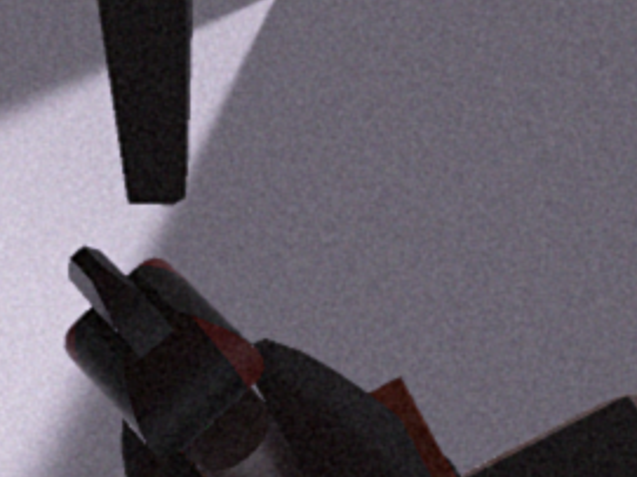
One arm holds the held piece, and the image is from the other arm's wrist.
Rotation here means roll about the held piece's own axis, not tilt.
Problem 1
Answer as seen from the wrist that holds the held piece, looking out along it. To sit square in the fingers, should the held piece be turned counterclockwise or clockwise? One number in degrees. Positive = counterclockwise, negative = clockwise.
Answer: 18
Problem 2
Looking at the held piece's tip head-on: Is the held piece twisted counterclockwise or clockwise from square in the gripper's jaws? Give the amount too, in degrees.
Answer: 18 deg counterclockwise
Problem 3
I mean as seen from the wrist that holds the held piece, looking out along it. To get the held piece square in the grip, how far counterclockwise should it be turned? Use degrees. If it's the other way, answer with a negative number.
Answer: 18
